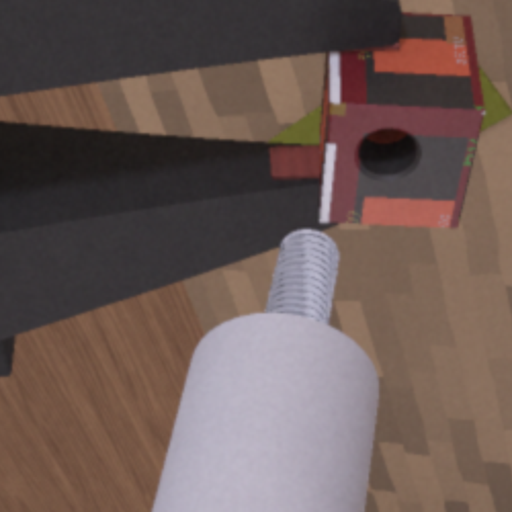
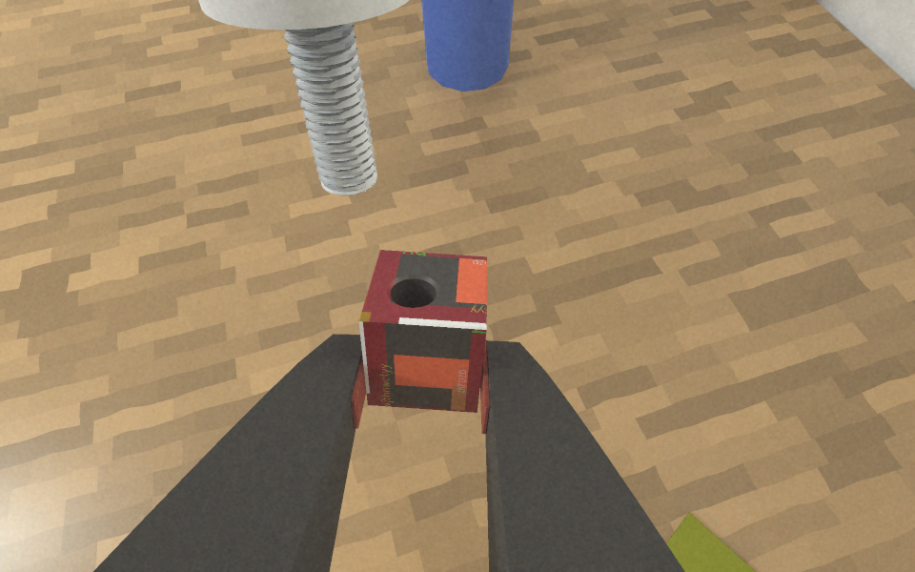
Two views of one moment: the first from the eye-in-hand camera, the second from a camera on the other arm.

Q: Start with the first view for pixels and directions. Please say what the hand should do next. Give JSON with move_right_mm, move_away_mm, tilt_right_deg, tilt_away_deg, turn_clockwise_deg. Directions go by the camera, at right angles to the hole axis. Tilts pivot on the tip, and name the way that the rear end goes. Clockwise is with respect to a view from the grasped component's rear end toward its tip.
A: {"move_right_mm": 11.3, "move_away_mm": 8.5, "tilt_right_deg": 7, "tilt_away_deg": 4, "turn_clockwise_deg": 0}
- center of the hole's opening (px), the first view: [387, 155]
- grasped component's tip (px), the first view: [309, 251]
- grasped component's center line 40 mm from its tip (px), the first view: [262, 496]
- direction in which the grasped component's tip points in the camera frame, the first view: [0.14, -0.76, 0.64]
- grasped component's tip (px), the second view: [349, 180]
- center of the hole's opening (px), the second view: [413, 290]
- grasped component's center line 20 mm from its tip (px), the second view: [318, 26]
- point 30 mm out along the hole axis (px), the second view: [411, 142]
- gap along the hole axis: 29 mm
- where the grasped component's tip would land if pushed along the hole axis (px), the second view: [364, 331]
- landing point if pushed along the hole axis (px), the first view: [310, 112]

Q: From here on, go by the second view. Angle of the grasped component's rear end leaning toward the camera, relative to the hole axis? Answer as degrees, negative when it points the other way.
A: 6

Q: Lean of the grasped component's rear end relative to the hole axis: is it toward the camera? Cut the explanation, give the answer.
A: yes

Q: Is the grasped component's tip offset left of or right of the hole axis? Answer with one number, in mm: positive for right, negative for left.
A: -9

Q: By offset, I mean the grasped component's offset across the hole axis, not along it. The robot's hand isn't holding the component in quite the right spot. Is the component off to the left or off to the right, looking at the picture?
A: It's off to the left.
